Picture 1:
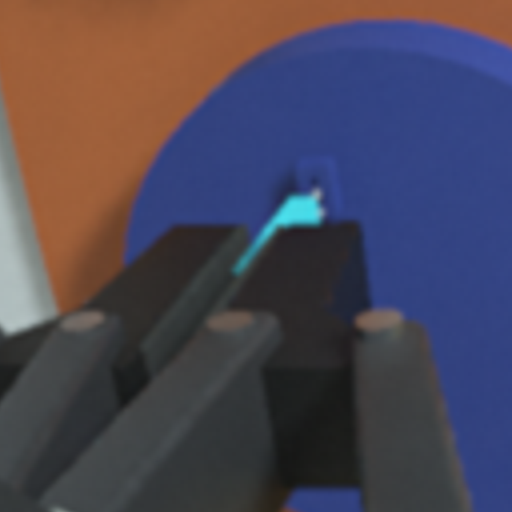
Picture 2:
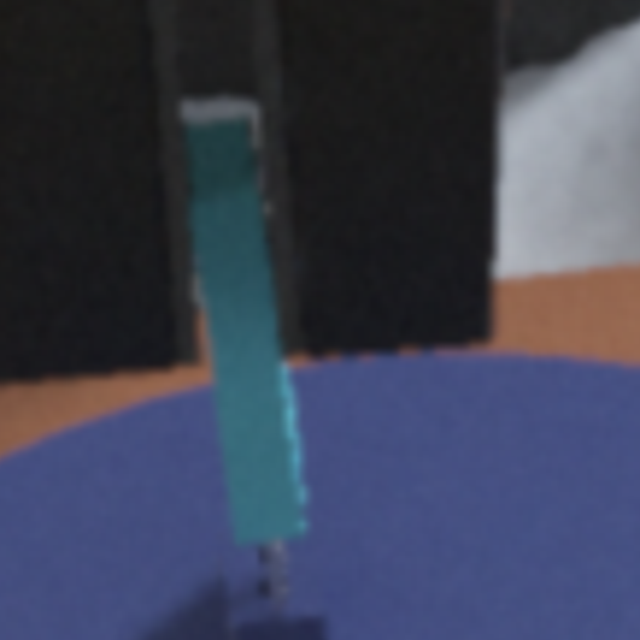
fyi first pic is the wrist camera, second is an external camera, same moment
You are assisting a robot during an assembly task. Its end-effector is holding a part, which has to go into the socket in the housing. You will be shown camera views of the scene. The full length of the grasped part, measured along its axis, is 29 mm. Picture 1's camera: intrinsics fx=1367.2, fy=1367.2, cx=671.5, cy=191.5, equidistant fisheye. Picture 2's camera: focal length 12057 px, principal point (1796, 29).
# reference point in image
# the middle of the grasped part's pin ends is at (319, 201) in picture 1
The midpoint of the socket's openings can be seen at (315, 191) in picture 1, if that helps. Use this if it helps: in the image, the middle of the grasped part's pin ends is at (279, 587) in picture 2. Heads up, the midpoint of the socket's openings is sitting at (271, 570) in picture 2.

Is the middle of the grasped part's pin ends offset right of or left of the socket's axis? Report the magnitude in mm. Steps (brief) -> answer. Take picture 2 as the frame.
Tip at (279, 587), socket at (271, 570)
Gap along the axis ≈ 0.2 mm
Pushed straight in, it lands at (279, 590)
Its miss has a component of 6.4 px right
Scale that way ≈ 19.54 px/mm
Offset = 6.4 / 19.54 = 0.3 mm
Answer: Right, 0.3 mm
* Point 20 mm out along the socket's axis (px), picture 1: (277, 254)
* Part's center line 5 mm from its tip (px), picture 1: (308, 216)
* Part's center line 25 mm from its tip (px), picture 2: (228, 217)
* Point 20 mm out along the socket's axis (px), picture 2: (249, 280)
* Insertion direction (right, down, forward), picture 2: [-0.03, 0.76, 0.65]
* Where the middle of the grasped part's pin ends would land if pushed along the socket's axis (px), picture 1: (319, 201)
